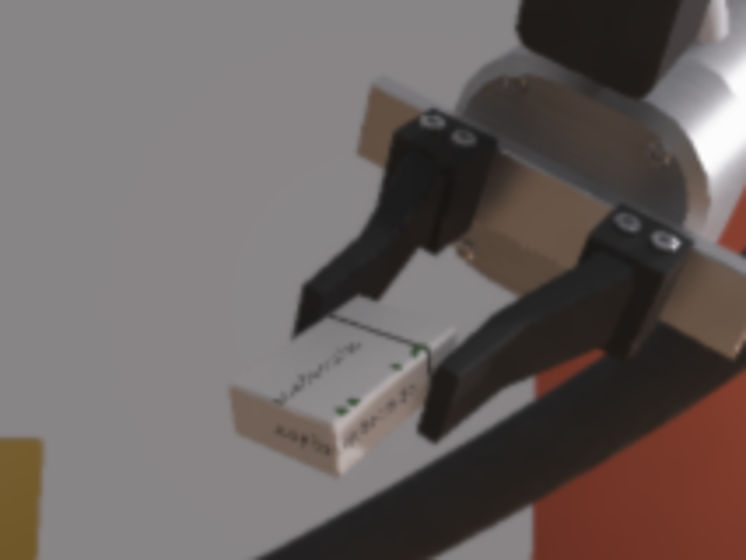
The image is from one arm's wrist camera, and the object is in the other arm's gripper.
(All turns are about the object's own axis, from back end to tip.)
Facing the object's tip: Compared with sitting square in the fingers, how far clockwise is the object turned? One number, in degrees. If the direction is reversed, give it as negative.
-18
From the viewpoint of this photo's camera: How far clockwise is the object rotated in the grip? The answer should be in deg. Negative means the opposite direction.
-18
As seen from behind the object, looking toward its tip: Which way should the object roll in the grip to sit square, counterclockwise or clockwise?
counterclockwise
